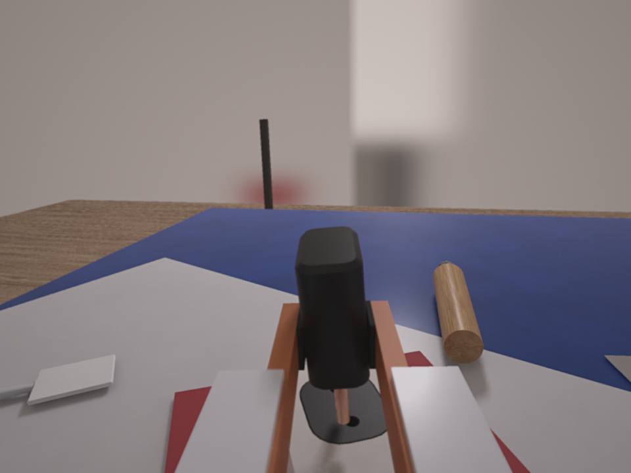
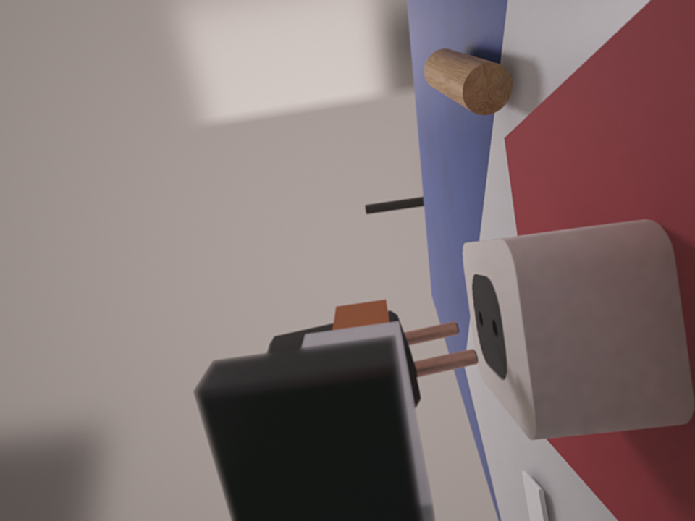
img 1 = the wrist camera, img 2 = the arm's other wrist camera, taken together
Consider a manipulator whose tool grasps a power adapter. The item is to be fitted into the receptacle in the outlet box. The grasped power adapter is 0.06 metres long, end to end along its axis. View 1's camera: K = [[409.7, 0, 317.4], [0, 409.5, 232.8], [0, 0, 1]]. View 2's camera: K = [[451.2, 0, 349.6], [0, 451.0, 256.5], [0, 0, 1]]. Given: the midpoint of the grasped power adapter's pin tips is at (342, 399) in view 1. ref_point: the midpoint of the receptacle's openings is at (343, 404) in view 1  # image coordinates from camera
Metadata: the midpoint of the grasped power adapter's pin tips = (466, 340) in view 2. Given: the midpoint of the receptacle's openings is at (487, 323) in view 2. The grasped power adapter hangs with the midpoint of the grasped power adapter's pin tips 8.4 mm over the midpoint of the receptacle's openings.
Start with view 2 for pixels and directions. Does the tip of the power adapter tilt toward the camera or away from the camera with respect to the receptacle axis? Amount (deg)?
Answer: Away, 2°
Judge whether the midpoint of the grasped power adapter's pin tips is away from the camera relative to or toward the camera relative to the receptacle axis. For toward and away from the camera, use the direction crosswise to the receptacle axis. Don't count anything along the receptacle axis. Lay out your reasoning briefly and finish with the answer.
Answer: View 2: tip at (466, 340), receptacle at (487, 323)
View 1: tip at (342, 399), receptacle at (343, 404)
Let g be the gap along the axis, d the offset away from view 2's camera, and s the offset downward in view 2
s ≈ 4.4 mm
In view 2 it looks 6.8 mm out along the axis: 0.98 g + 0.2 d = 6.8
In view 1 it looks -0.4 mm across the axis (right is positive): -0.48 d - 0.88 s = -0.4
Solving: g = 8.4 mm, d = -7.2 mm
Answer: Toward
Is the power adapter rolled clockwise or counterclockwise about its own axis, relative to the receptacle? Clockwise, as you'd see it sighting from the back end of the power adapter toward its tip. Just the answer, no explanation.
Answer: Clockwise
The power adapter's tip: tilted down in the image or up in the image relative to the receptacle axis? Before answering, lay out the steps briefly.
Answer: Tip at (466, 340)
10 mm back along its center line: (433, 348)
If it were straight, that would be at (432, 344)
The difference has a component of 3.3 px down in the image
At about 3.43 px/mm, that's 3.3 / 3.43 = 1.0 mm
Its back end leans asin(1.0 / 10) = 6° that way, so its tip points up in the image
Answer: Up
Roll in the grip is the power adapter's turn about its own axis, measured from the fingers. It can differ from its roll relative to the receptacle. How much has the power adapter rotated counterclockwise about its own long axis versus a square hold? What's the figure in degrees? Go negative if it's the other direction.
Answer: 0
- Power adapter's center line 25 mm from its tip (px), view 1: (337, 340)
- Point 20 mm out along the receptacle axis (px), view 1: (343, 357)
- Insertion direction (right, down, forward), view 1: [0.02, 0.96, 0.27]
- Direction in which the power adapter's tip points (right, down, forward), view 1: [0.09, 0.93, 0.34]
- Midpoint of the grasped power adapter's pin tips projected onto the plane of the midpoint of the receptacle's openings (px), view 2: (494, 337)
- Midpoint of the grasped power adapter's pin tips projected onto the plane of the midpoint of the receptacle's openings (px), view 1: (342, 419)
